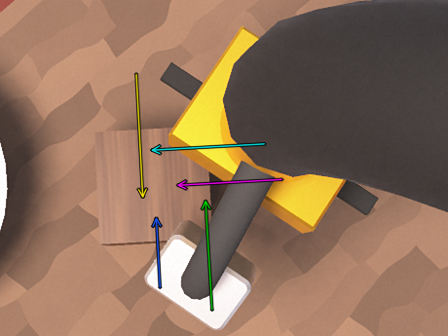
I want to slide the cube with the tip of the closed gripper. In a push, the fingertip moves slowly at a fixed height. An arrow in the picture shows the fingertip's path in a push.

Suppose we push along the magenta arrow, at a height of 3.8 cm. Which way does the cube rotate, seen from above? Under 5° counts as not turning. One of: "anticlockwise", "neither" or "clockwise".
neither

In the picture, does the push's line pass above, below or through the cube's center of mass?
Through it

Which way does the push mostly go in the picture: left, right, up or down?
left

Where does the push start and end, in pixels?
From (282, 179) to (178, 185)
